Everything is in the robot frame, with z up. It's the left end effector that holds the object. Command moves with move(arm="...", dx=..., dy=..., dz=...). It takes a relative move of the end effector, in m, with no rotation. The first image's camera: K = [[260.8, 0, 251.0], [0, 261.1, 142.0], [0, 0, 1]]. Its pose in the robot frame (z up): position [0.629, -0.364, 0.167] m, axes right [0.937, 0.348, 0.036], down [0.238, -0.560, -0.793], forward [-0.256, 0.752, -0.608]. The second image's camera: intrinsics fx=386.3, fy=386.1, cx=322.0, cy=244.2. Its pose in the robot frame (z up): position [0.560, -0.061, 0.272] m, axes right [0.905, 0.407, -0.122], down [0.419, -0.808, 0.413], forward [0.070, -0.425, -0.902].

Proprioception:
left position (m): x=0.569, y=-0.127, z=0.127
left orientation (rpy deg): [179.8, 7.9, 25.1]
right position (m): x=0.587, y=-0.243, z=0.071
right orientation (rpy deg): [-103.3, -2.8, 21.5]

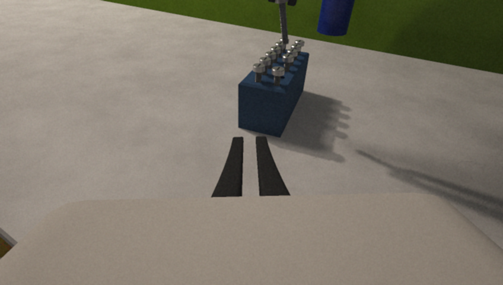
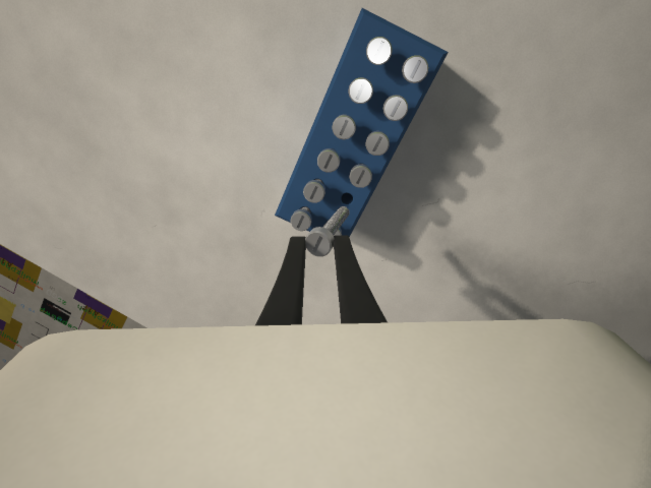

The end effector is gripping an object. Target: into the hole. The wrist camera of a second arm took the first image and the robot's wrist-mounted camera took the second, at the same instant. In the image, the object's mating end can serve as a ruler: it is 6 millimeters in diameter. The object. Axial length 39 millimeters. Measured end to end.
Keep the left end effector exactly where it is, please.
move(arm="left", dx=0.000, dy=0.000, dz=0.000)

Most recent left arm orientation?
[179.8, 7.9, 25.1]

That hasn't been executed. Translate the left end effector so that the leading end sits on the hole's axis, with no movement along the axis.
move(arm="left", dx=0.001, dy=-0.003, dz=0.000)
